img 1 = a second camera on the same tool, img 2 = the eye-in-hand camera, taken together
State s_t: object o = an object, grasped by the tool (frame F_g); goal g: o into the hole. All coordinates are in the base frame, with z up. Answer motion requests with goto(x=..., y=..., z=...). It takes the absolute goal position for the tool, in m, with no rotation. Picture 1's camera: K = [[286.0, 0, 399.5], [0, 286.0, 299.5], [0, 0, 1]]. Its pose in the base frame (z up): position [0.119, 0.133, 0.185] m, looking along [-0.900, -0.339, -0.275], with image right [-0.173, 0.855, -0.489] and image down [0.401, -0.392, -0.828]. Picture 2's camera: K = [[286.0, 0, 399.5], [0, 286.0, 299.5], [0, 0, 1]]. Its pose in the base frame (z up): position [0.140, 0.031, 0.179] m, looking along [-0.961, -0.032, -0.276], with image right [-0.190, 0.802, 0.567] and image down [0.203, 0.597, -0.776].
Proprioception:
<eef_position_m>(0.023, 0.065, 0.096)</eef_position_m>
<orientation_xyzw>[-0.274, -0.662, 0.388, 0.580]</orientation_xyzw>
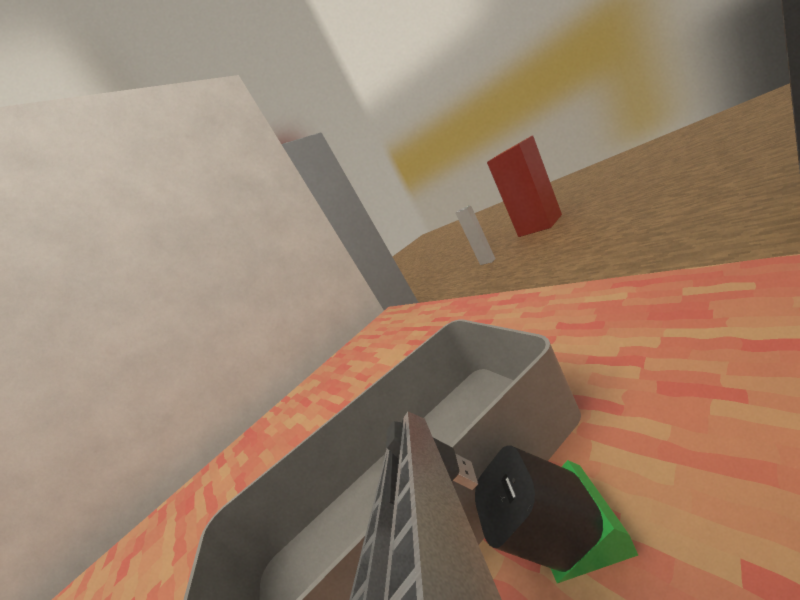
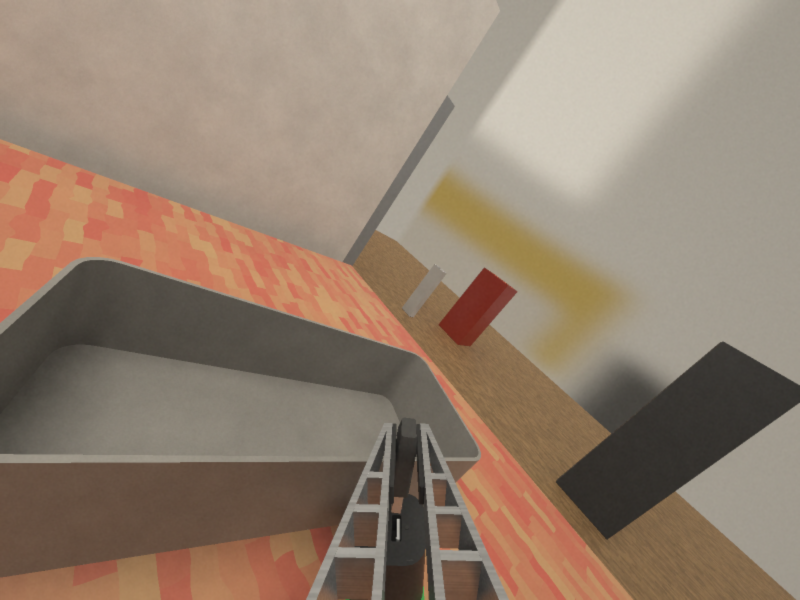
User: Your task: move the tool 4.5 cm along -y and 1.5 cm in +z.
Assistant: goto(x=0.023, y=0.020, z=0.111)
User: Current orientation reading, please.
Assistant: [-0.274, -0.662, 0.388, 0.580]
